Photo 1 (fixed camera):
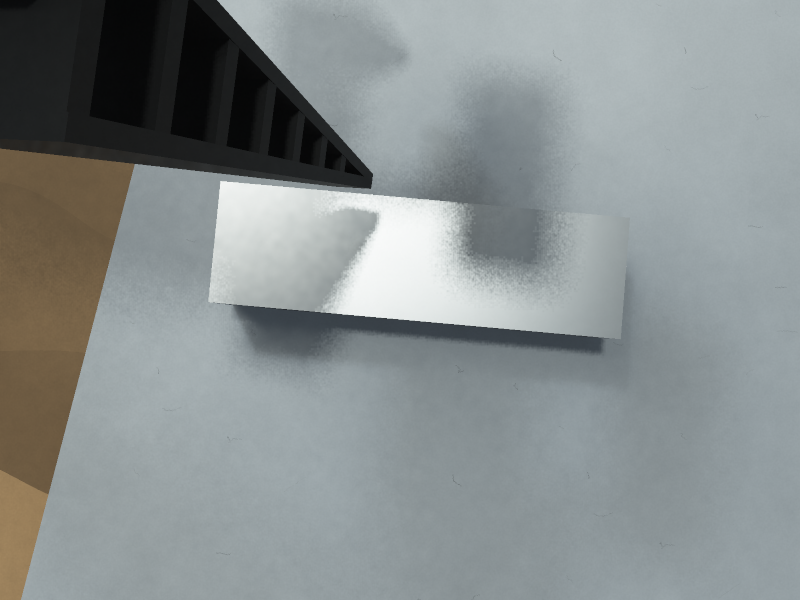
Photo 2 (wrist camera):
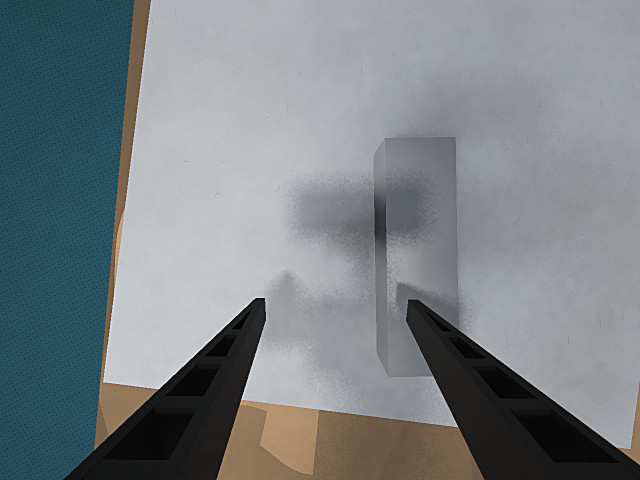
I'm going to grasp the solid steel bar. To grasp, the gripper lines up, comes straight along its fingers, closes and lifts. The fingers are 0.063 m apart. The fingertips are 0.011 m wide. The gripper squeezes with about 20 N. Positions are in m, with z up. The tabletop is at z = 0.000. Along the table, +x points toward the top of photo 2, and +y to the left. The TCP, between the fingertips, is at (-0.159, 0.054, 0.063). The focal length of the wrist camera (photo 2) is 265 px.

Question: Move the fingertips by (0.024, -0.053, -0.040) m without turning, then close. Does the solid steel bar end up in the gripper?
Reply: Yes.

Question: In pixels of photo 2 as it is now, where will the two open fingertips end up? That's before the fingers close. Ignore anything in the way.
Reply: (367, 250) and (473, 251)

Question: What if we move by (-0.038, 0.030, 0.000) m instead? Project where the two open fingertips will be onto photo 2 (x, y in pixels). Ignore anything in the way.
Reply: (198, 393) and (339, 394)

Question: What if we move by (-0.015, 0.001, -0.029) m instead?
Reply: (274, 321) and (387, 322)
